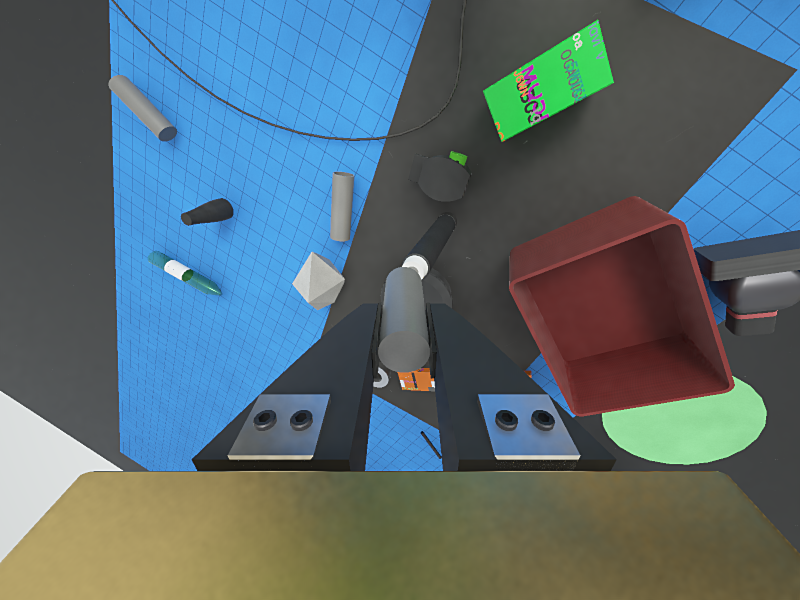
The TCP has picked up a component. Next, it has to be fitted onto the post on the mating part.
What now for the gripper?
Tilt the component's back end 17° left, pivoting on its leading end. Then slide it straight on.
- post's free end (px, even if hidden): (409, 275)
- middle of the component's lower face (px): (403, 283)
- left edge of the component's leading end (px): (385, 283)
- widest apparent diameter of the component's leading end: 36 px
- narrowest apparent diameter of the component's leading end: 32 px
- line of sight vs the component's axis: 25°
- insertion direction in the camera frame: [0.29, -0.45, 0.84]
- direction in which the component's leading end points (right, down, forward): [0.00, -0.47, 0.88]
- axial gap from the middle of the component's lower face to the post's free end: 10.5 mm
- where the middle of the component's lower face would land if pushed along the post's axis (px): (409, 275)
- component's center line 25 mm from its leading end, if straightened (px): (387, 306)
